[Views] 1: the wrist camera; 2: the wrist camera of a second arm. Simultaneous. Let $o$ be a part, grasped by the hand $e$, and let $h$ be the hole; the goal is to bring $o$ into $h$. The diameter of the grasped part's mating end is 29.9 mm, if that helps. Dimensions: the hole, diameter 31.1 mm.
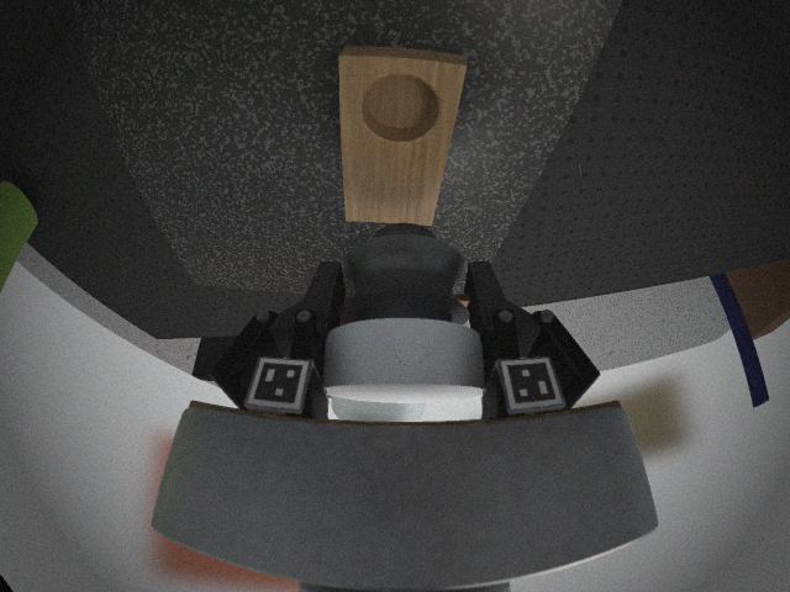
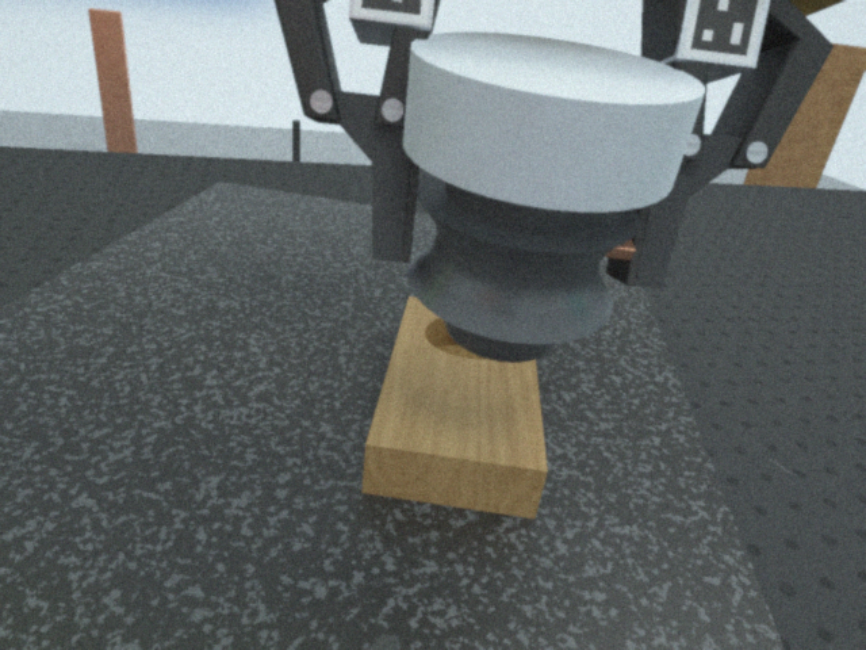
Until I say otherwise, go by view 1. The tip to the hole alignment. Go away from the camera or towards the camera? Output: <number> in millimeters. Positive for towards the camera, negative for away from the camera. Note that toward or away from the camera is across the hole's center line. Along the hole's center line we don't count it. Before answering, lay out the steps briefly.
View 1: tip at [404, 242], hole at [400, 111]
View 2: tip at [500, 328], hole at [469, 334]
Let g be the gap along the axis, d the offset away from view 1's camera, and s the offset to the right in view 1
s ≈ 2.0 mm
In view 1 it looks 56.2 mm out along the axis: 0.42 g + 0.91 d - 0.02 s = 56.2
In view 2 it looks 2.6 mm out along the axis: 0.88 g - 0.48 d + 0.06 s = 2.6
Solving: g = 29.2 mm, d = 48.3 mm
Answer: 48.3

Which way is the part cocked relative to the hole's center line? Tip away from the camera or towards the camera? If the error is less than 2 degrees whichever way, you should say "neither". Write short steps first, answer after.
If it were straight, the part would be seen about 49° from end-on
It's seen about 55° from end-on
Its rear end leans 55 - 49 = 6° away from the camera, so its tip points towards the camera
Answer: towards
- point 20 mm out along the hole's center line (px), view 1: [399, 134]
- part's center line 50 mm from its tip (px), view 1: [403, 355]
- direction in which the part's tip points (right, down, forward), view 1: [0.00, -0.89, 0.46]
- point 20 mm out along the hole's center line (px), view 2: [477, 282]
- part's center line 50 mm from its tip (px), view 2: [539, 137]
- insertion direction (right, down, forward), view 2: [-0.11, 0.87, 0.47]
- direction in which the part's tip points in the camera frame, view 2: [-0.11, 0.82, 0.56]
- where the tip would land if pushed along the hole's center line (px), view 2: [483, 419]
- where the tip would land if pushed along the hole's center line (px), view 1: [404, 198]

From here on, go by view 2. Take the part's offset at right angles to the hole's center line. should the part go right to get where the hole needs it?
no

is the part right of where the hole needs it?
yes
